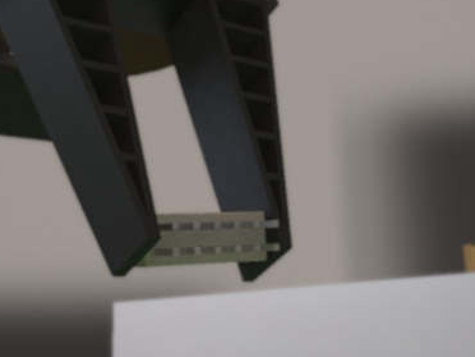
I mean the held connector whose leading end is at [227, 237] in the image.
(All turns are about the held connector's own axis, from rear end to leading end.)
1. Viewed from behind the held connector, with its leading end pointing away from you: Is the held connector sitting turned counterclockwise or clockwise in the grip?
Clockwise
